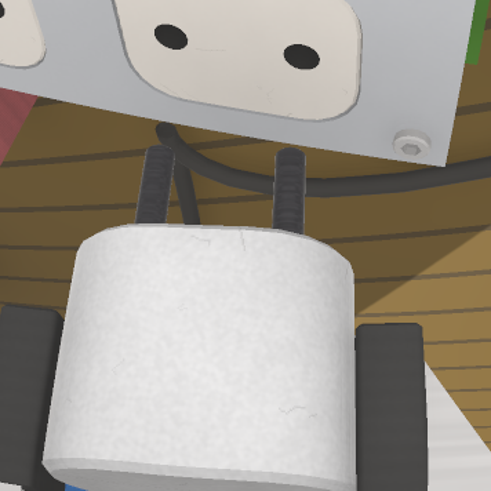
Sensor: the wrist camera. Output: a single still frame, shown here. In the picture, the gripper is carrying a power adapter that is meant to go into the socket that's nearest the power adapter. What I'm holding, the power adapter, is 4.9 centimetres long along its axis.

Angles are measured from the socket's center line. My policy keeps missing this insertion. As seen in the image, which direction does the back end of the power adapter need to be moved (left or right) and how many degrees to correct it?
Left, 11 degrees
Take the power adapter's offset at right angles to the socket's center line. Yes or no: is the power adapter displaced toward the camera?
No
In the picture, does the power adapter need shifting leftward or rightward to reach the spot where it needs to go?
It needs shifting leftward.
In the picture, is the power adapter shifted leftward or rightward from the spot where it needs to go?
It's shifted rightward.
